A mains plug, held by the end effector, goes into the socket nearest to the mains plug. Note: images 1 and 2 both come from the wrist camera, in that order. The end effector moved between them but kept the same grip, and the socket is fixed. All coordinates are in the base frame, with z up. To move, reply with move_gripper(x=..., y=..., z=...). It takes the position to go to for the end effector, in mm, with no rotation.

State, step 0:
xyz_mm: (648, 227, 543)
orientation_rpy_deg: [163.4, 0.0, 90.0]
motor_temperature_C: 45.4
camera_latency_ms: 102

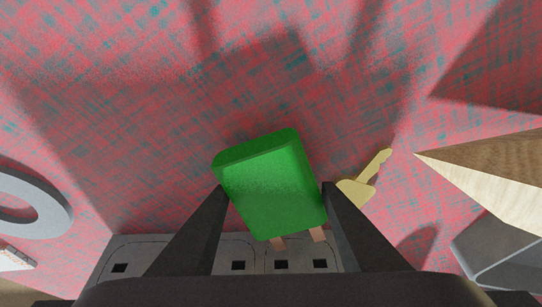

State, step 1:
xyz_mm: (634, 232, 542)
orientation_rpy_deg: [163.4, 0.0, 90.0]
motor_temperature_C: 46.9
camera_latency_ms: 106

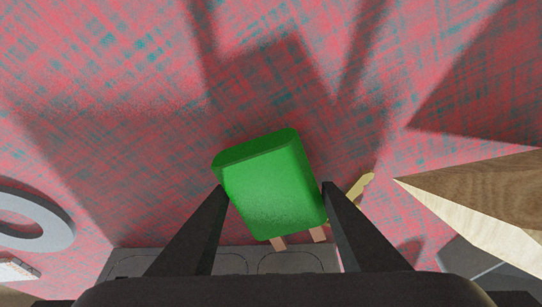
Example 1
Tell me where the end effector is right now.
(634, 232, 542)
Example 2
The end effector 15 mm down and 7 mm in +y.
move_gripper(x=634, y=239, z=527)
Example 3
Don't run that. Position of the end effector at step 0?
(648, 227, 543)
